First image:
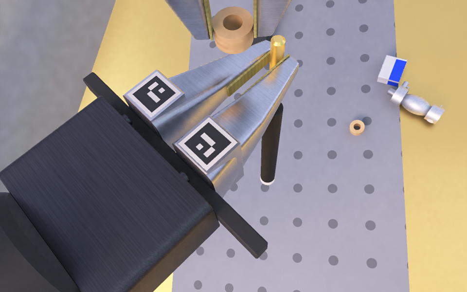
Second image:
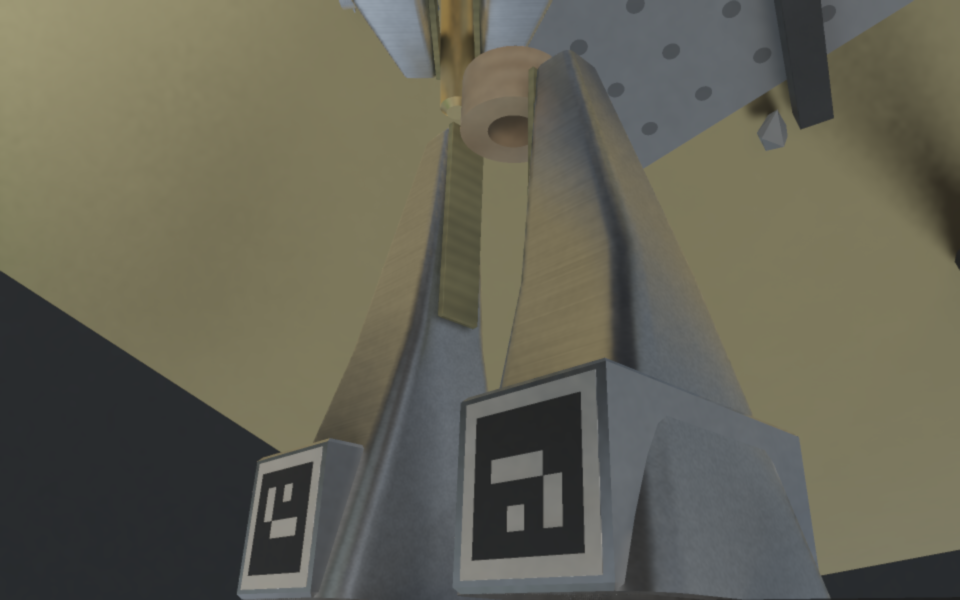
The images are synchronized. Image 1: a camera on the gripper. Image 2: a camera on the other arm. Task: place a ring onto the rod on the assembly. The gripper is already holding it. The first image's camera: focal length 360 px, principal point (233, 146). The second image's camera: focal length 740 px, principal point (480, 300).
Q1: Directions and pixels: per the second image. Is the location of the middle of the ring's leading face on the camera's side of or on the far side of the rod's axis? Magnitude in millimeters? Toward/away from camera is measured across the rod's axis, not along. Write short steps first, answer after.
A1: The second image: leading end at (514, 81), rod at (458, 112)
The first image: leading end at (234, 38), rod at (278, 38)
Let g be the gap along the axis, d the offset away from the second image's camera, and s the offset to the right in the second image
s ≈ 9.1 mm
In the second image it looks -4.5 mm out along the axis: 0.81 g + 0.59 d - 0.03 s = -4.5
In the first image it looks -17.3 mm across the axis (right is positive): 0.63 d - 0.78 s = -17.3
Solving: g = 6.6 mm, d = -16.2 mm
So: 16.2 mm to the camera's side
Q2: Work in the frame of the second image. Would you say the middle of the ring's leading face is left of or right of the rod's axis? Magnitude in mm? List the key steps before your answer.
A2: Leading end at (514, 81), rod at (458, 112)
Gap along the axis ≈ 6.7 mm
Pushed straight on, it lands at (512, 45)
Its miss has a component of 56.1 px right
Scale that way ≈ 6.17 px/mm
Offset = 56.1 / 6.17 = 9.1 mm
So: 9.1 mm right
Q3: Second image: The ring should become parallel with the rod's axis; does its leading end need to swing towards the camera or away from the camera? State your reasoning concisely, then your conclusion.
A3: If it were straight, the ring would be seen about 52° from end-on
It's seen about 49° from end-on
Its back end leans 52 - 49 = 3° towards the camera, so its leading end points away from the camera
So: Towards
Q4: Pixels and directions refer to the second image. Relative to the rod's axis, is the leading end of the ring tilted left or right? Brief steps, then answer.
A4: Leading end at (514, 81)
10 mm back along its center line: (513, 137)
If it were straight, that would be at (516, 138)
The difference has a component of 3.2 px left
At about 6.99 px/mm, that's 3.2 / 6.99 = 0.5 mm
Its back end leans asin(0.5 / 10) = 3° that way, so its leading end points right
So: Right
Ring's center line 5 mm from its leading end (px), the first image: (233, 29)
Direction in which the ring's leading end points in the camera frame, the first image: [0.06, 0.38, 0.92]
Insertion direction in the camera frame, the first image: [0.06, 0.44, 0.90]
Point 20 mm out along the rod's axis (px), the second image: (458, 215)
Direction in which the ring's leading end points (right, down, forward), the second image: [0.03, -0.91, 0.41]
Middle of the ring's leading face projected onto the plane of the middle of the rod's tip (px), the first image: (234, 50)
